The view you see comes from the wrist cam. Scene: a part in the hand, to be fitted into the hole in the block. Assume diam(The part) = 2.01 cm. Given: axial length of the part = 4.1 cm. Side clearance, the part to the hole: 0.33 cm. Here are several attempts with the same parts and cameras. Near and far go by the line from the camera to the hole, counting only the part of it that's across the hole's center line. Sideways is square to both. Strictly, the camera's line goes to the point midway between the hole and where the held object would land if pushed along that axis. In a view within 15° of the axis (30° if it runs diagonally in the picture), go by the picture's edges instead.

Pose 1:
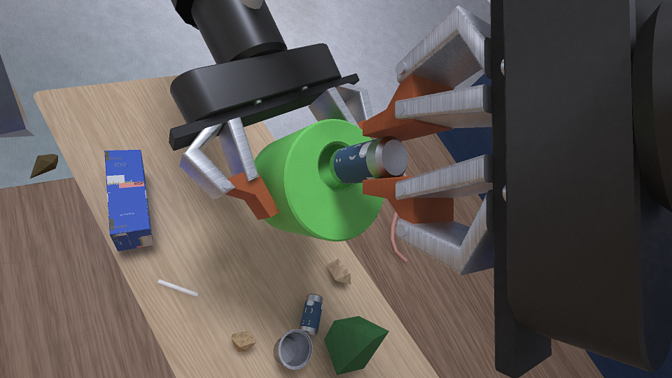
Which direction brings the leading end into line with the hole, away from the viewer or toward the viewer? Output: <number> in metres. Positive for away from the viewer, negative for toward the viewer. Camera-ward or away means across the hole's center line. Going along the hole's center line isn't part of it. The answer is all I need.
0.000
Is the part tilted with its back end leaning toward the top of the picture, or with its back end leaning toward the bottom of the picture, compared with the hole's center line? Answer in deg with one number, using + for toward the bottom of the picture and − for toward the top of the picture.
0.0
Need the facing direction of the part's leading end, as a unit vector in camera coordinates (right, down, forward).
[-0.54, 0.02, 0.84]

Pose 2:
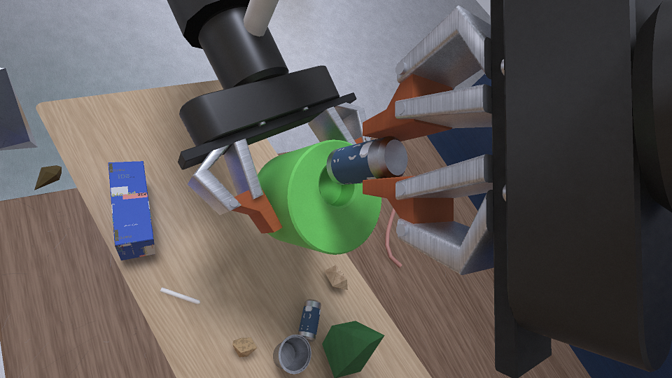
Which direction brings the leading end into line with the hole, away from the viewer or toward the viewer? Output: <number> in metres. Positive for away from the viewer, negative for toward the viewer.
0.008
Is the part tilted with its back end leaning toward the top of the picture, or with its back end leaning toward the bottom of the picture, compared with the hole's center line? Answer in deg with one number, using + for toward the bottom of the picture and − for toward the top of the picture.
-0.2
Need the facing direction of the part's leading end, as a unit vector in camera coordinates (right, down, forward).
[-0.62, 0.04, 0.79]

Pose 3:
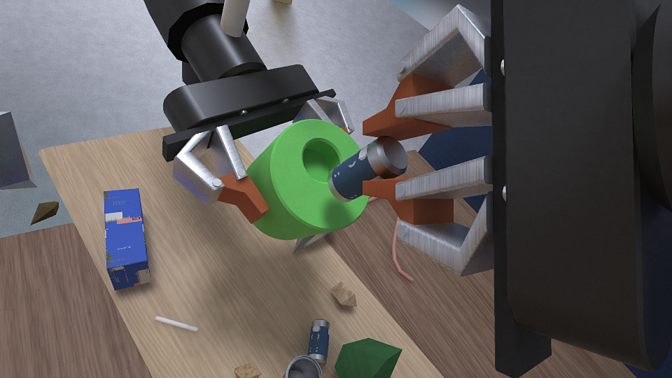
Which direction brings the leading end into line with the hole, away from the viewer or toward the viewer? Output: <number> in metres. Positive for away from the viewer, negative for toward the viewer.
0.009
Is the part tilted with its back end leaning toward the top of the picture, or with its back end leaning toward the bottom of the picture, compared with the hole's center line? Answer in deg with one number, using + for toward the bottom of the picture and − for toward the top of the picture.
-4.5
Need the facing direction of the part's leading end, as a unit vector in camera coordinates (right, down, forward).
[-0.59, 0.36, 0.72]

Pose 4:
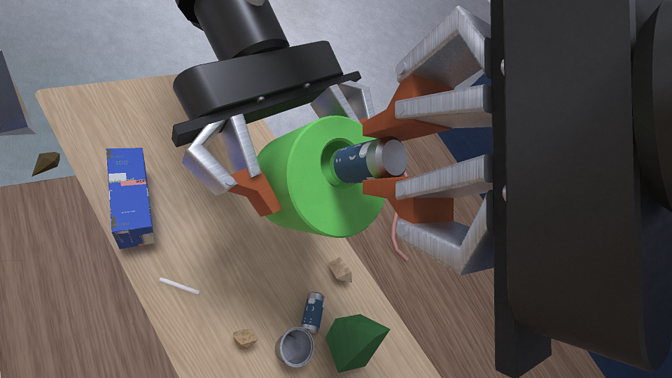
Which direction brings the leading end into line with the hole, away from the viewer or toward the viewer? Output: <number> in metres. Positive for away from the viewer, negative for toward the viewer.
0.002
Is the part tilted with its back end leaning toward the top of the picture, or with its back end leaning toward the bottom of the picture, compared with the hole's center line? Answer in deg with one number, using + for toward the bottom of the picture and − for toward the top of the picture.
0.0
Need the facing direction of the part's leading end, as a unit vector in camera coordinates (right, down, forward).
[-0.54, 0.02, 0.84]

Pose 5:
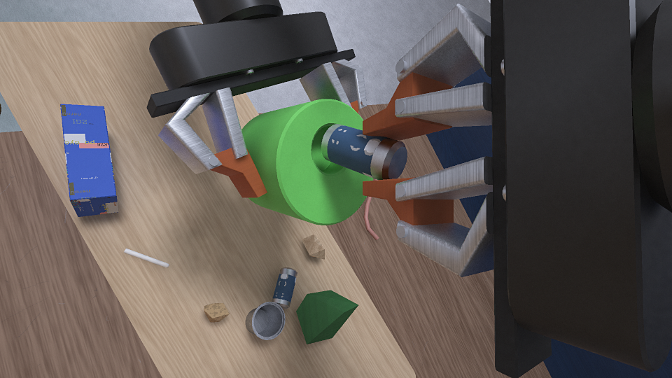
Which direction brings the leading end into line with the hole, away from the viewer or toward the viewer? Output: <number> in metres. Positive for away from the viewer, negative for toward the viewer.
0.004
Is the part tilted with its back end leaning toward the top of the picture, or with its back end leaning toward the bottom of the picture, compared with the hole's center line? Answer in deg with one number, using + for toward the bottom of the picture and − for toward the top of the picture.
16.0
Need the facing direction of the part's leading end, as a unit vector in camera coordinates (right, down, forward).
[-0.74, -0.35, 0.57]

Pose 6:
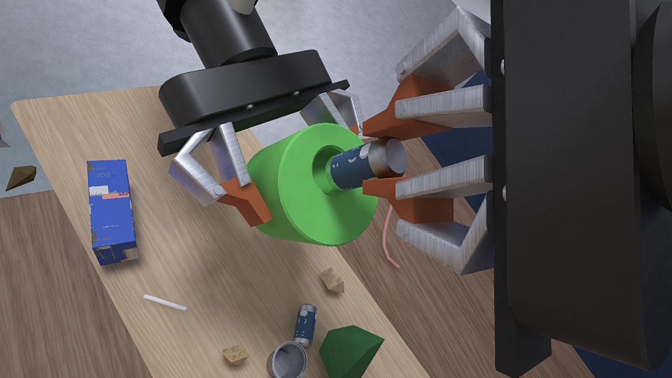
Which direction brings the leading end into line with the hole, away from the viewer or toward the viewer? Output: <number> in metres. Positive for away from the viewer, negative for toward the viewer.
0.001
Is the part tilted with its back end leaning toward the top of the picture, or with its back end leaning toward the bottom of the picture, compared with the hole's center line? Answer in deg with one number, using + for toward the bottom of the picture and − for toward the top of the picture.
-4.0
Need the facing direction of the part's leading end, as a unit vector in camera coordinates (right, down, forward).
[-0.64, 0.15, 0.75]

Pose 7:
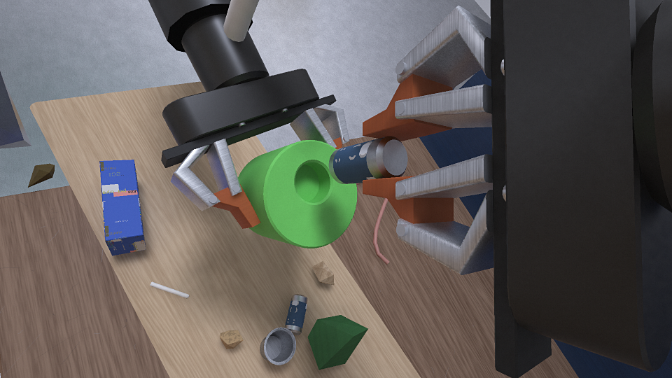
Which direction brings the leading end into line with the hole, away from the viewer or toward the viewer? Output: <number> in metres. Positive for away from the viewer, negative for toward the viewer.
-0.001
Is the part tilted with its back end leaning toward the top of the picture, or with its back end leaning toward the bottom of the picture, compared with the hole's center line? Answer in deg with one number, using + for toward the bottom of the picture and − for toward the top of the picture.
-0.3
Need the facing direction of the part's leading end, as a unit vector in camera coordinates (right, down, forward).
[-0.56, 0.02, 0.83]

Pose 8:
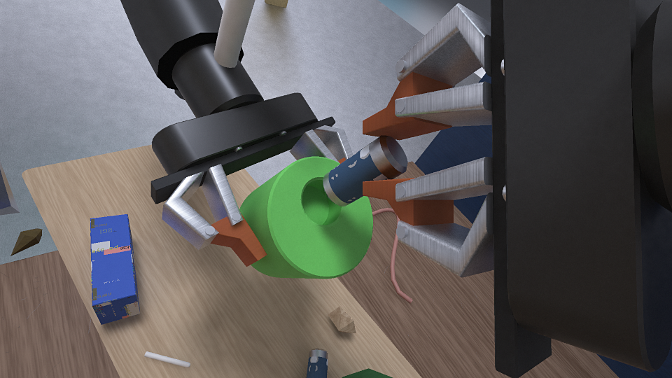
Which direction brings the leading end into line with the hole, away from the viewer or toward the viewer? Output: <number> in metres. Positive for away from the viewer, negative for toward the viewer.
0.000
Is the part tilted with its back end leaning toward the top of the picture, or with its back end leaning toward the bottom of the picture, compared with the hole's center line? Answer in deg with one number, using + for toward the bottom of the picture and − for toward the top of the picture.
-8.0
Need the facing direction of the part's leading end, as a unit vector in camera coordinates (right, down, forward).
[-0.69, 0.44, 0.57]
